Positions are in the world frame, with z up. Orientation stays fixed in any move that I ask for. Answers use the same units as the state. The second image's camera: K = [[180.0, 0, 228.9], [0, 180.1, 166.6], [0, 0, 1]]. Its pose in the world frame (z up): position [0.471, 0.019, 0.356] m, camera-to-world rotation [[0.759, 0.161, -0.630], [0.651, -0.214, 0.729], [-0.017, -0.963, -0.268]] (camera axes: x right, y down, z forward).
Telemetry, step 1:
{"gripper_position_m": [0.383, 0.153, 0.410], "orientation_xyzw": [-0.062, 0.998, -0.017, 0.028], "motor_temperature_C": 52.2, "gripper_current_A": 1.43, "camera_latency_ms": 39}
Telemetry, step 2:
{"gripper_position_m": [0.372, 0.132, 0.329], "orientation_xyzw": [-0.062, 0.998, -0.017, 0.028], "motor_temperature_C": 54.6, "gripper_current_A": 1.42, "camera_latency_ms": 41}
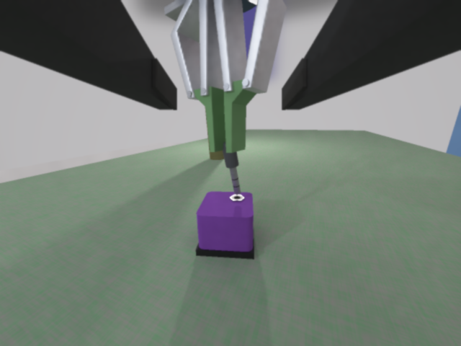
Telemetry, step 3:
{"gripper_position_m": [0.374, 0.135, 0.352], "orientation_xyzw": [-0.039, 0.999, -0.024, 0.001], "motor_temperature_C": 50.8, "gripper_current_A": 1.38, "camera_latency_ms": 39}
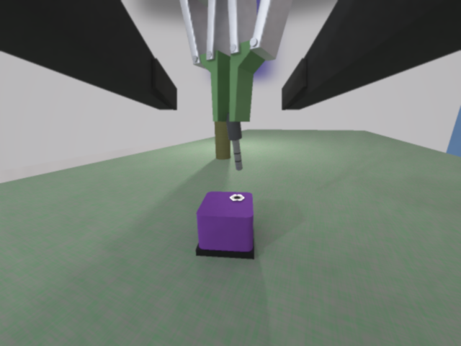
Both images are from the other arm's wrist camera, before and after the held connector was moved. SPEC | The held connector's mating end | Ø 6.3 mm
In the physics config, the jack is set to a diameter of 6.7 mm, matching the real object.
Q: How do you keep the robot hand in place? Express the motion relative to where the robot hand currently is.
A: [0.000, 0.000, 0.000]
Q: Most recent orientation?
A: [-0.039, 0.999, -0.024, 0.001]
